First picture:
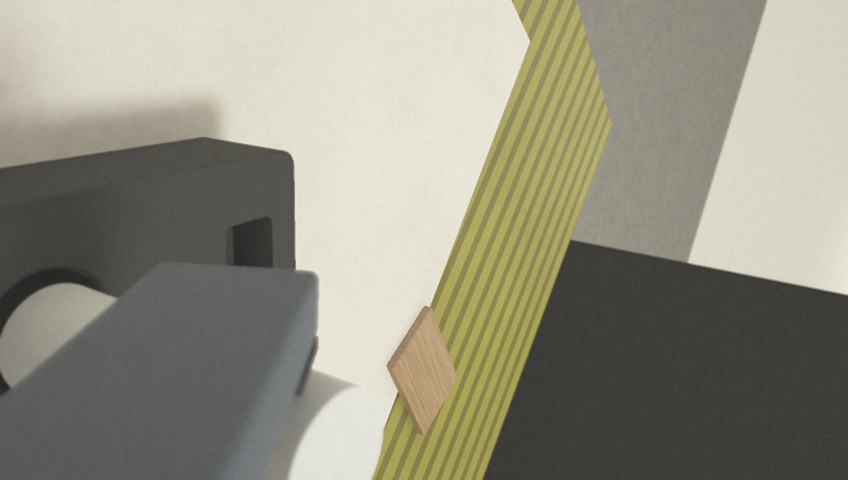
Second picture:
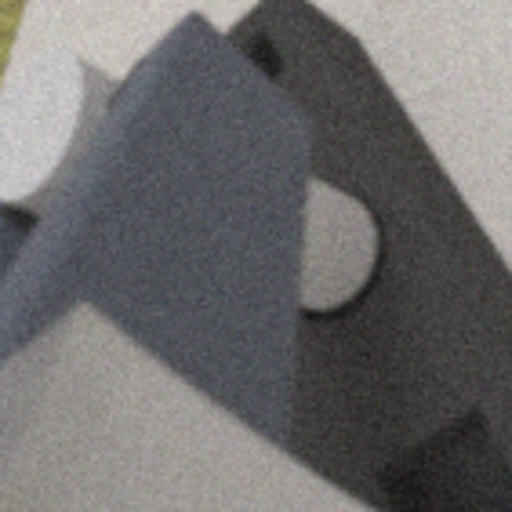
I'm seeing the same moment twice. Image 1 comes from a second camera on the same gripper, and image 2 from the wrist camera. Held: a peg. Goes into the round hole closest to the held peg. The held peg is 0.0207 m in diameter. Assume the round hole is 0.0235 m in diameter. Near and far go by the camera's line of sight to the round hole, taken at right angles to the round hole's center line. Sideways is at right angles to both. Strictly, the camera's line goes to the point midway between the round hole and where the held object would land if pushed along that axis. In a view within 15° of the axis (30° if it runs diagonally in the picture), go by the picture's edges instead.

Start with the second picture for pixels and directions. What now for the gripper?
It's lined up and straight, so slide it straight in.
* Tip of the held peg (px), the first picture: (57,340)
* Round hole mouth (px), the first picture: (51,334)
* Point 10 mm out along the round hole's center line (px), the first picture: (87,348)
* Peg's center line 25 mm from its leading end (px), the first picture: (151,381)
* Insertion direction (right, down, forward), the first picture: [-0.85, -0.19, 0.50]
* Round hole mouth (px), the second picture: (327,255)
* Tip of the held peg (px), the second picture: (326,250)
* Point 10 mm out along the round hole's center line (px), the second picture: (292,242)
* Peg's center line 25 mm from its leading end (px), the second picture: (230,212)
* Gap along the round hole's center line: 1.4 mm
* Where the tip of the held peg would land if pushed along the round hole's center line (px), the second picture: (331,252)
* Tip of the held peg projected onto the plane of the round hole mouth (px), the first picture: (52,338)
